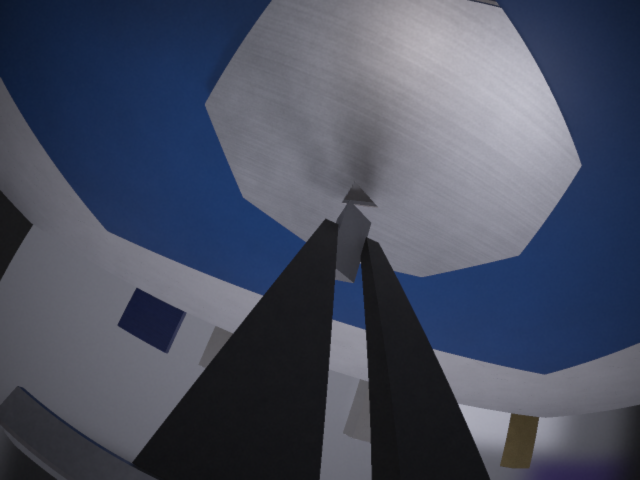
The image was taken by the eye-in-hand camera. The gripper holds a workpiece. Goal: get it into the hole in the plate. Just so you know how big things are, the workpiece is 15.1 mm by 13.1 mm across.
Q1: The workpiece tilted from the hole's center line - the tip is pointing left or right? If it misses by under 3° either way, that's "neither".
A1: neither
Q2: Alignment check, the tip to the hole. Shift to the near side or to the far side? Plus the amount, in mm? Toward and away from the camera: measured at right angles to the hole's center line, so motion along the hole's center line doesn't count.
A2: 0.0 mm
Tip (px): (352, 214)
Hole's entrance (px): (357, 198)
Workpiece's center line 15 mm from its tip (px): (342, 243)
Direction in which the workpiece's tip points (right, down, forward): [0.31, -0.81, 0.50]
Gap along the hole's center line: 9.1 mm
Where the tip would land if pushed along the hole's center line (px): (357, 198)
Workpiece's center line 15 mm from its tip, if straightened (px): (342, 243)
